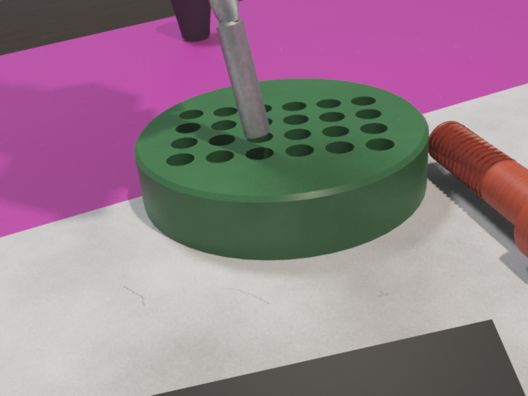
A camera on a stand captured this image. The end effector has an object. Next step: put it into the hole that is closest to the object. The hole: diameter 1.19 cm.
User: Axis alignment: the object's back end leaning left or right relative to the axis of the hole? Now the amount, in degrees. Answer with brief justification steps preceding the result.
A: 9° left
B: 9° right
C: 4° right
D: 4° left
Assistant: Lower end at (258, 135)
50 mm back along its center line: (226, 12)
If it were straight, that would be at (246, 12)
The difference has a component of 20.0 px left
At about 2.68 px/mm, that's 20.0 / 2.68 = 7.5 mm
Its back end leans asin(7.5 / 50) = 9° that way, so its lower end points right
So: A
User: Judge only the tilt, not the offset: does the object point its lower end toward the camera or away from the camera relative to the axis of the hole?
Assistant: toward
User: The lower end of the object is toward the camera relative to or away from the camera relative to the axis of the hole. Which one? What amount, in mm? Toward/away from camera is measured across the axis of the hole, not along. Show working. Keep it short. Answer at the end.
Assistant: Lower end at (258, 135), hole at (259, 153)
Gap along the axis ≈ 8.1 mm
Pushed straight in, it lands at (259, 153)
Its miss has a component of 0.3 px toward the camera
Scale that way ≈ 1.04 px/mm
Offset = 0.3 / 1.04 = 0.3 mm
So: 0.3 mm toward
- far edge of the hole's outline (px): (259, 147)
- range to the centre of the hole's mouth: 27.2 cm
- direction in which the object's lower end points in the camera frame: [0.23, 0.89, 0.39]
